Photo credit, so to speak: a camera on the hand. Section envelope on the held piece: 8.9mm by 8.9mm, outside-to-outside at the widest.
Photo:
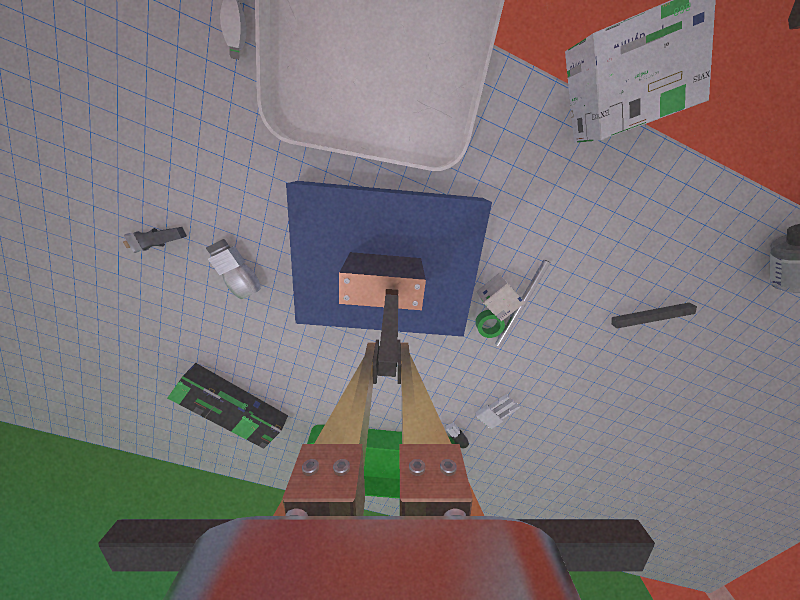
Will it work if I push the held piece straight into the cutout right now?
Yes. It's lined up and straight, so slide it straight in.
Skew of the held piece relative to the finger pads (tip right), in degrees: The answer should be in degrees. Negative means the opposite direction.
+1
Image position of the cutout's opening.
[391, 295]
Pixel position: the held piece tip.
[391, 300]
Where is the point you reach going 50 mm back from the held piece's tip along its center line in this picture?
[388, 339]
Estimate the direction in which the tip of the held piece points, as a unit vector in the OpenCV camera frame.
[0.01, -0.43, 0.90]
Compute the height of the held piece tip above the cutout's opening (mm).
9.0 mm
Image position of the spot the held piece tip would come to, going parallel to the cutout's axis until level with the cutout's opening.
[391, 295]
